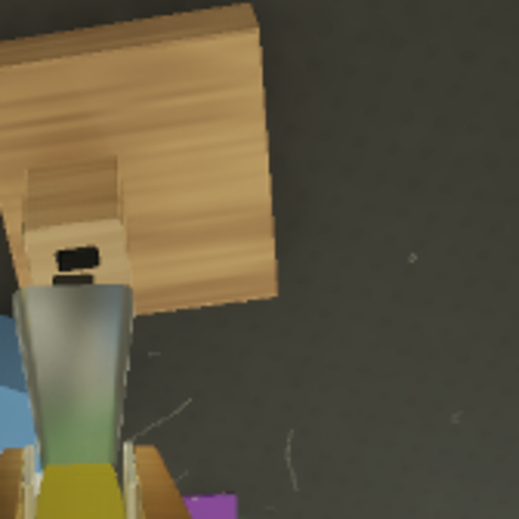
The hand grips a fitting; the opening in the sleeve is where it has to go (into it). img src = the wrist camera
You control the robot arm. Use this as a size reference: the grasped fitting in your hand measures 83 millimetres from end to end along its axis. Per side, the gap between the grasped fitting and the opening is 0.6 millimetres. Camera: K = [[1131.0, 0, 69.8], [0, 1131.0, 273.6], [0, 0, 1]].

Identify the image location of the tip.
x=73, y=282
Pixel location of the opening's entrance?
x=77, y=259
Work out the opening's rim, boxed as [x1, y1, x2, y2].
[53, 244, 101, 272]
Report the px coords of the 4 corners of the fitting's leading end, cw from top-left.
x=53, y=274, x=93, y=273, x=93, y=290, x=54, y=291
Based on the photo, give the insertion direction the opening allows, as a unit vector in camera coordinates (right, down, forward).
[0.00, -0.59, 0.81]
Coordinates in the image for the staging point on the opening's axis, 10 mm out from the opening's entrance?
x=78, y=285
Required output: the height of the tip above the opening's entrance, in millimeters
18.0
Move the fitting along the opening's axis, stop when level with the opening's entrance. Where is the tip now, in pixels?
x=72, y=234
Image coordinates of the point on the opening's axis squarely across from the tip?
x=78, y=308
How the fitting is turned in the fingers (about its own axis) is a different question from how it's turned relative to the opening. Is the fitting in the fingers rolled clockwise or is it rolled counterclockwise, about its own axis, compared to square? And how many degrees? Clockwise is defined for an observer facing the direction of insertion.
0°
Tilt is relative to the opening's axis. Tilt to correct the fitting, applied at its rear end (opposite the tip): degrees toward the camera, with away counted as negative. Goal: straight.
5°
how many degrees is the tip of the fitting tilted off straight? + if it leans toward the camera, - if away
+5°
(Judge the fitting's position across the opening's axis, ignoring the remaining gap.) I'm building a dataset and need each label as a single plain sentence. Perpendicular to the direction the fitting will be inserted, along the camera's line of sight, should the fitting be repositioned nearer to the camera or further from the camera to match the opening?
It should be repositioned further from the camera.
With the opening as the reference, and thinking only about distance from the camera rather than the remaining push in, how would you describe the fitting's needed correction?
Further from the camera
